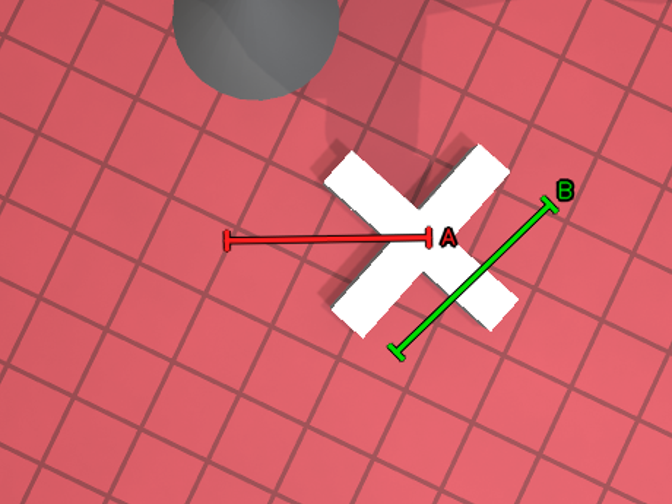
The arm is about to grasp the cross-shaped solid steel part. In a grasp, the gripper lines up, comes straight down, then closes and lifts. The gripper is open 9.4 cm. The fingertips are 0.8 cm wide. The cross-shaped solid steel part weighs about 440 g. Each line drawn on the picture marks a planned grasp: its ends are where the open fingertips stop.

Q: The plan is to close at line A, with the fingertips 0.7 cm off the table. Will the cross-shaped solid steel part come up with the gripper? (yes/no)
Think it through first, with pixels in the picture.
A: Open fingertips: [226, 240] and [428, 237]
Way in: a finger hits the cross-shaped solid steel part at [434, 228].
Answer: no
